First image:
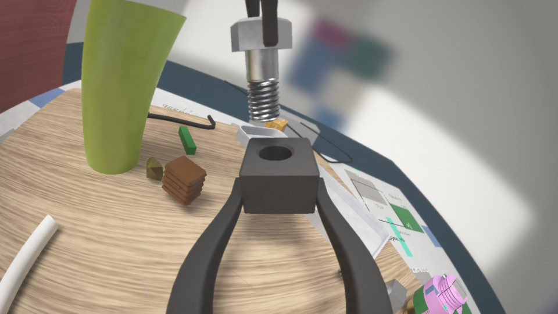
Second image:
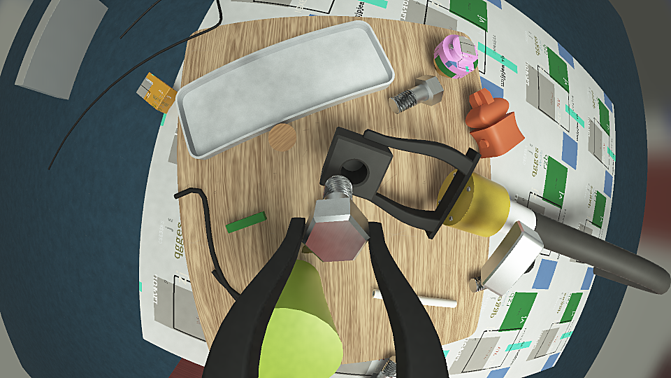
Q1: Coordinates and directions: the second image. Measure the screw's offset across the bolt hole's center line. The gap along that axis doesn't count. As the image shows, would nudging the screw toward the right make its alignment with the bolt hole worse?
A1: No
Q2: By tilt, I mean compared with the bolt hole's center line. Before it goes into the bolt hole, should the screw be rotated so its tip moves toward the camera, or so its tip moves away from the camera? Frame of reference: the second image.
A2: It should be rotated so its tip moves away from the camera.
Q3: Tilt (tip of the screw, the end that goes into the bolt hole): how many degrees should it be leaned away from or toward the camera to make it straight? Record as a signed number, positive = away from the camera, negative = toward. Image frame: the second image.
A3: 2°
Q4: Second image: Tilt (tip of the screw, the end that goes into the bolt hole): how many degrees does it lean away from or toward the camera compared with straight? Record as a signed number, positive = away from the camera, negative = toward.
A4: -2°
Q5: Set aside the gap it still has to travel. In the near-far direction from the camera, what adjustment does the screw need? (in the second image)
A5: Move it nearer the camera.
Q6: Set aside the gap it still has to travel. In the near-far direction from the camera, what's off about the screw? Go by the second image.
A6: It's too far from the camera.
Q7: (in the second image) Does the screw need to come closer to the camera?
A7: Yes.
